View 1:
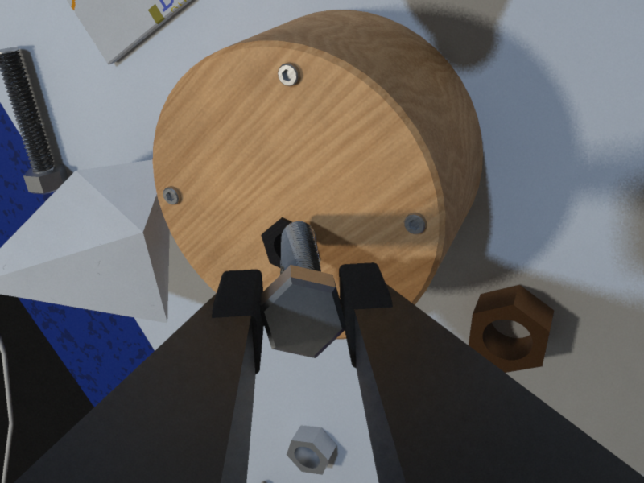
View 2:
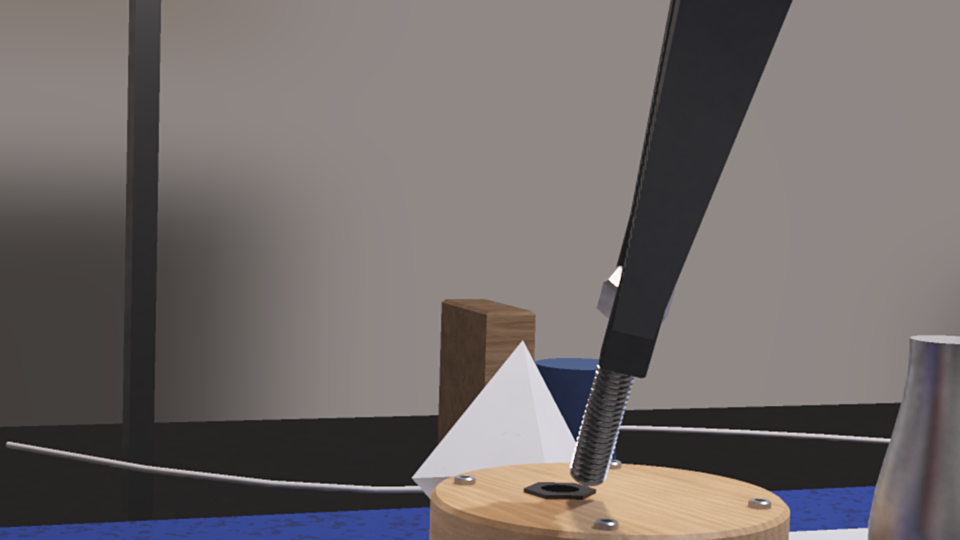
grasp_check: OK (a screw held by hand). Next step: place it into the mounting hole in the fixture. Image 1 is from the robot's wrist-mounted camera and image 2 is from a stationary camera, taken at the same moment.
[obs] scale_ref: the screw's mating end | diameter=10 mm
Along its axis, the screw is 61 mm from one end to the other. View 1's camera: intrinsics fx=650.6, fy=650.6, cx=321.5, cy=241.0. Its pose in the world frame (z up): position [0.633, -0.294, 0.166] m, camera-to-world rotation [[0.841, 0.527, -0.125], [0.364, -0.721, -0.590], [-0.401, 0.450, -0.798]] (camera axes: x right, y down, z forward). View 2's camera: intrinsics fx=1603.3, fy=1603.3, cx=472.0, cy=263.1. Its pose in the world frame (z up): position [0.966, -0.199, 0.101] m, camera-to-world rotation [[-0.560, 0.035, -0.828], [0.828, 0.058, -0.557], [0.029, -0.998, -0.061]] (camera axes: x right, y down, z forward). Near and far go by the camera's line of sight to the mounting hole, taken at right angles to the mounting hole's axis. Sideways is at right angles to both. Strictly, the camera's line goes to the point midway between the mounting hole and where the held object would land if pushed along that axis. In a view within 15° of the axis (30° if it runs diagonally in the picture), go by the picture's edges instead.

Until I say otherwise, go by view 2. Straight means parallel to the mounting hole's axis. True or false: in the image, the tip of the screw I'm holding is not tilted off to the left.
False
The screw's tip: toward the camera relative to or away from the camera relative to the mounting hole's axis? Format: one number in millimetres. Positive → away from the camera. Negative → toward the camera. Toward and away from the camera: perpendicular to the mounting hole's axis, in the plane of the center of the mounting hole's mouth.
-6.7
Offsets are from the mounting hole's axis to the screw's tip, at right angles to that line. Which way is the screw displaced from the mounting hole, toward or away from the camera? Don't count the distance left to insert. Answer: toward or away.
toward
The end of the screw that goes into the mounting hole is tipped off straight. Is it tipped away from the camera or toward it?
away
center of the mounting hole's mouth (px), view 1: [289, 248]
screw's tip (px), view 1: [298, 237]
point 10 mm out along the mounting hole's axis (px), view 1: [273, 264]
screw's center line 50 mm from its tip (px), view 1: [302, 300]
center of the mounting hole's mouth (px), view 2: [560, 488]
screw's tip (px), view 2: [587, 475]
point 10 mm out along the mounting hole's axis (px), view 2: [561, 451]
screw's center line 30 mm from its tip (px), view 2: [612, 384]
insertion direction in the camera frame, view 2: [-0.03, 1.00, 0.06]
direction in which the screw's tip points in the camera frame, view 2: [-0.17, 0.83, 0.52]
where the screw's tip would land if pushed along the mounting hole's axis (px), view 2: [586, 494]
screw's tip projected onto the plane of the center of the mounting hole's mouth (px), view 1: [306, 229]
